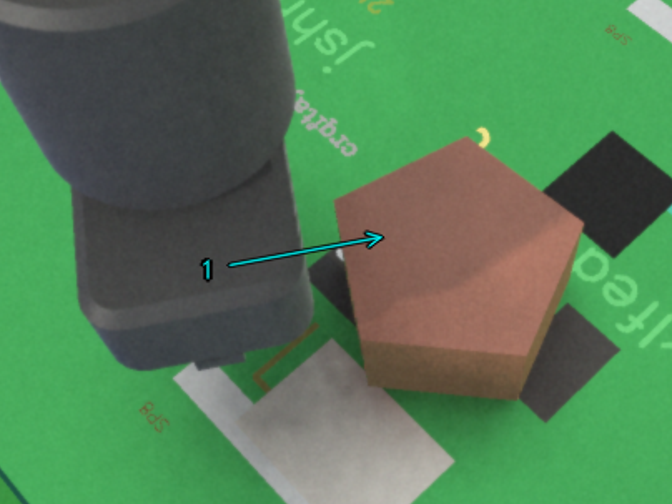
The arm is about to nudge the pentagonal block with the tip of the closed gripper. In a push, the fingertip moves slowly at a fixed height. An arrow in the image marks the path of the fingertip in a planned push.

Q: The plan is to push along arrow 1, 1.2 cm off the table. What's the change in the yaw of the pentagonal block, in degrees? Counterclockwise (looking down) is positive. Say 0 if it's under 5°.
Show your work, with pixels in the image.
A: The push goes from (229, 265) to (380, 237).
In the image, it goes mostly right.
The center of mass is at (453, 275). Projected to the push's height, it's at (452, 285).
The push's line passes above the center of mass.
Pushing right, above the center of mass, turns it clockwise.
Answer: -8
